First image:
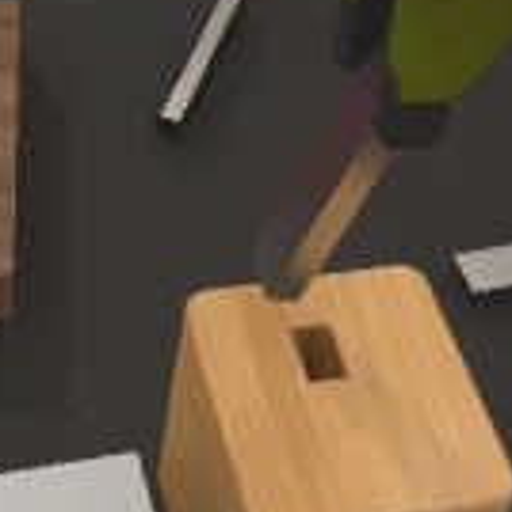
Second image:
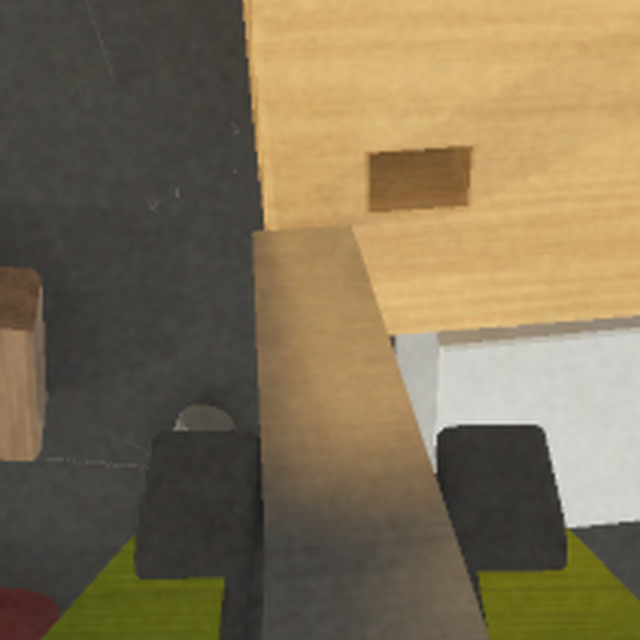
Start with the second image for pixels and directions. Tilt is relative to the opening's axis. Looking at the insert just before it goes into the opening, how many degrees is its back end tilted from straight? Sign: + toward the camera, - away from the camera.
+16°
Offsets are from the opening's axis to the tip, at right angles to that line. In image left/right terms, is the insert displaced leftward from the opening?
Yes
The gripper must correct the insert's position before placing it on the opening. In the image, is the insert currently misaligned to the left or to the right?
To the left
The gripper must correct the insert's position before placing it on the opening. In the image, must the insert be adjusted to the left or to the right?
To the right
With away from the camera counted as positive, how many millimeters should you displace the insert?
-3 mm
